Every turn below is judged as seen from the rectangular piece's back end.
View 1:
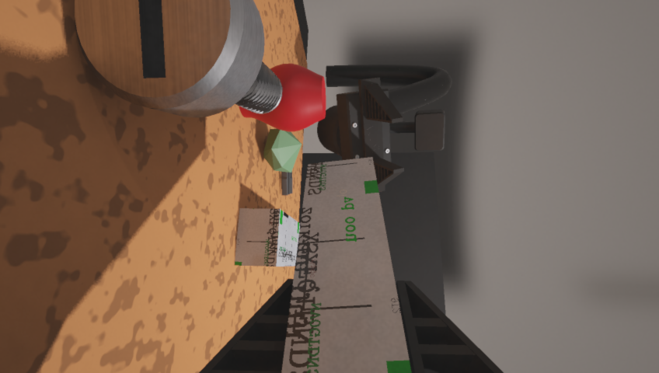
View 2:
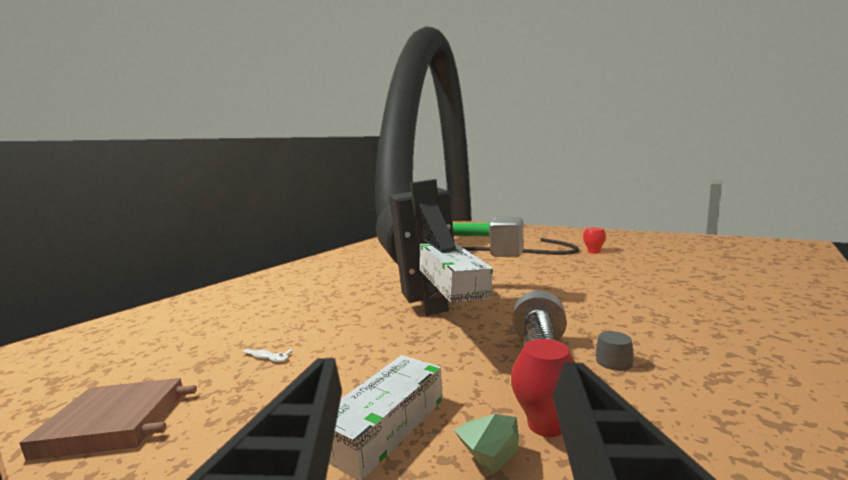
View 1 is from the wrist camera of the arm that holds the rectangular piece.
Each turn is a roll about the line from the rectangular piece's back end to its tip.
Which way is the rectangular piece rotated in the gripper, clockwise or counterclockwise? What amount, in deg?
counterclockwise, 8°
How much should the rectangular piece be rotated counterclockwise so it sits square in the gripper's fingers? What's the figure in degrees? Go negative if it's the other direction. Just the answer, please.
-8
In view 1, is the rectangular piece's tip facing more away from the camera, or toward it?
away
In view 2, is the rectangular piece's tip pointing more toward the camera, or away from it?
toward
